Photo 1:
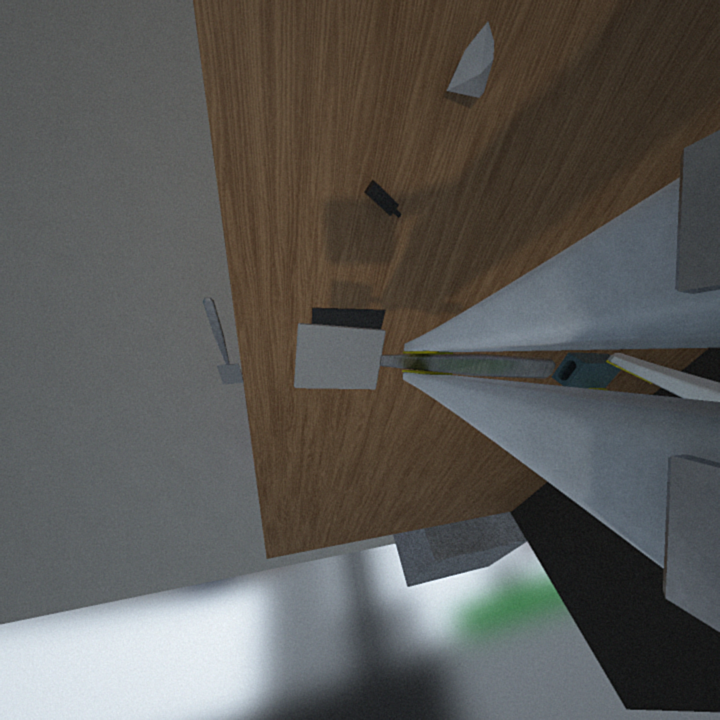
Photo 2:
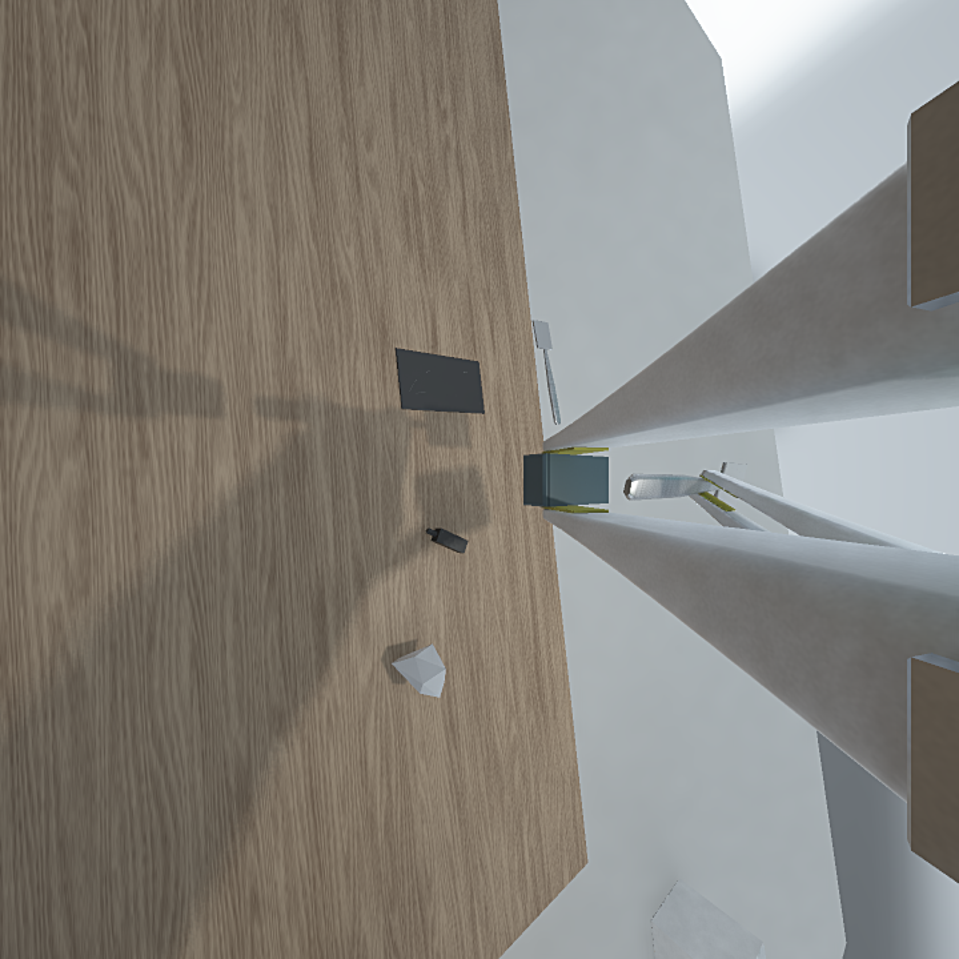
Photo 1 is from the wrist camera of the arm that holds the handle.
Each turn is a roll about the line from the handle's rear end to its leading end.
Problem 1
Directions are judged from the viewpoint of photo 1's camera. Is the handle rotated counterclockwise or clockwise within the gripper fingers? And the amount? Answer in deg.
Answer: Clockwise, 20°

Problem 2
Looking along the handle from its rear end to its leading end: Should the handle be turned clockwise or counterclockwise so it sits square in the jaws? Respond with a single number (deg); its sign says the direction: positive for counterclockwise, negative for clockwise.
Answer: 20

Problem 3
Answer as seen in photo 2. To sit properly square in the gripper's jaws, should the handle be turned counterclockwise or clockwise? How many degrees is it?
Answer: Clockwise, 20°

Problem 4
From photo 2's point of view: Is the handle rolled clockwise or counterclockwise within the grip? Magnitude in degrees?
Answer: Counterclockwise, 20°
